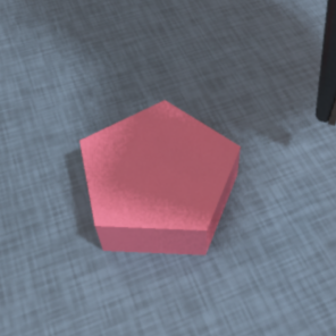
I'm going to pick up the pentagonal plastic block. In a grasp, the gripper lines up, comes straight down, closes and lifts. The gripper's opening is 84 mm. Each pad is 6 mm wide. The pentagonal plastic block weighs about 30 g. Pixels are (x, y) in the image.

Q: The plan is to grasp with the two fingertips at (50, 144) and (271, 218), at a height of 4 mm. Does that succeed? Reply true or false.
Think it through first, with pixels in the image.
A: Way in: clear.
The fingers overlap it by 13 mm from their tips.
Width at the pads: 51 mm
Once gripped, the pads press on it head-on.
Weight: about 30 g
Center of mass: (159, 179), 3 mm horizontally from the middle of where it's gripped
The pads can hold that.
Answer: true
